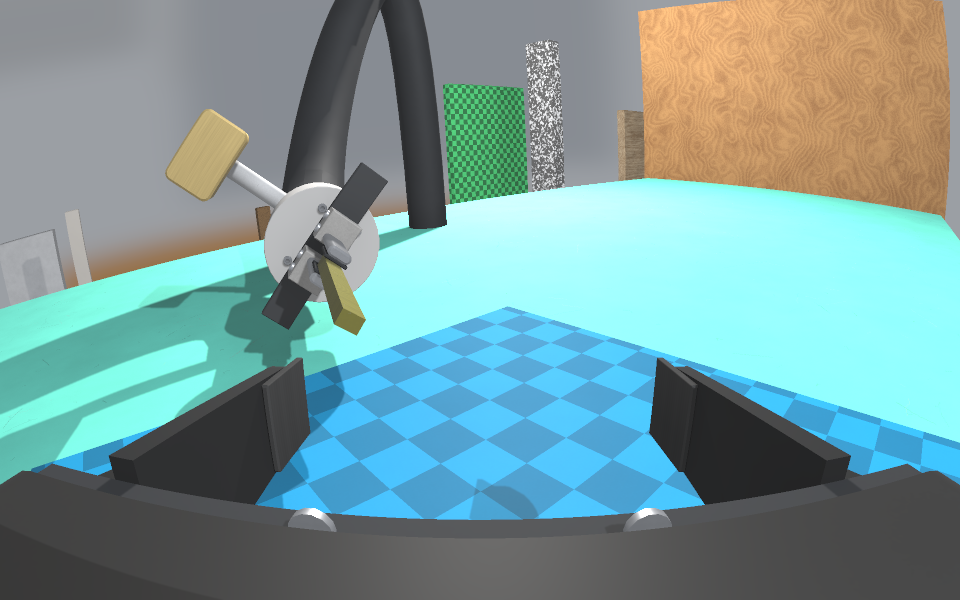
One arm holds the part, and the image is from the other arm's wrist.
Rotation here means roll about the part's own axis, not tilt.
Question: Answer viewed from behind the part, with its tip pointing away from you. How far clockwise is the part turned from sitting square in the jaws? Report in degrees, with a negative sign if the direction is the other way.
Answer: 4
